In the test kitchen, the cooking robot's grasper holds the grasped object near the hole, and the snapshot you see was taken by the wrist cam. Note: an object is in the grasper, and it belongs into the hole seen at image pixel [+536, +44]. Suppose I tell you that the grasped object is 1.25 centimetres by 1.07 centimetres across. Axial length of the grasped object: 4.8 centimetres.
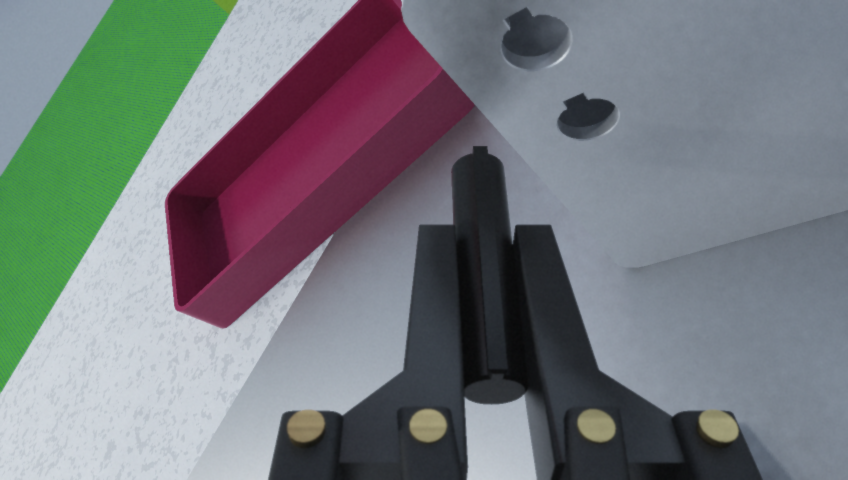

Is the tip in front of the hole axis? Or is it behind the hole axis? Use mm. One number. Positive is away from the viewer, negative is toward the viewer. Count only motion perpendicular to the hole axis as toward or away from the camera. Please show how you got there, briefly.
Tip at (477, 169), hole at (536, 44)
Gap along the axis ≈ 10.0 mm
Pushed straight in, it lands at (475, 132)
Its miss has a component of 78.9 px away from the viewer
Scale that way ≈ 3.69 px/mm
Offset = 78.9 / 3.69 = 21.4 mm
So: 21.4
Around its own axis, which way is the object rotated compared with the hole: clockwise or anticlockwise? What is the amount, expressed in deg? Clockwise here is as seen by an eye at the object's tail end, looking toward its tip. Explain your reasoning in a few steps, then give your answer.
Across its tip, its midline runs from (454, 169) to (501, 169)
Matched to the hole, that would run from (457, 179) to (498, 160)
So it's rolled about 35° clockwise
So: clockwise, 35°
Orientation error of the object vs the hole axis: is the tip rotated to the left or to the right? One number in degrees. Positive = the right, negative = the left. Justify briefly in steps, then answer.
Tip at (477, 169)
30 mm back along its center line: (486, 294)
If it were straight, that would be at (484, 303)
The difference has a component of 3.7 px to the right
At about 5.7 px/mm, that's 3.7 / 5.7 = 0.6 mm
Its tail end leans asin(0.6 / 30) = 1° that way, so its tip points to the left
So: -1
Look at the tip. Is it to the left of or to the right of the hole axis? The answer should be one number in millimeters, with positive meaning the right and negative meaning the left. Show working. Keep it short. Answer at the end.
Tip at (477, 169), hole at (536, 44)
Gap along the axis ≈ 10.0 mm
Pushed straight in, it lands at (475, 132)
Its miss has a component of 67.7 px to the left
Scale that way ≈ 5.19 px/mm
Offset = 67.7 / 5.19 = 13.0 mm
So: -13.0
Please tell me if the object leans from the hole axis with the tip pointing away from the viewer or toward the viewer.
away
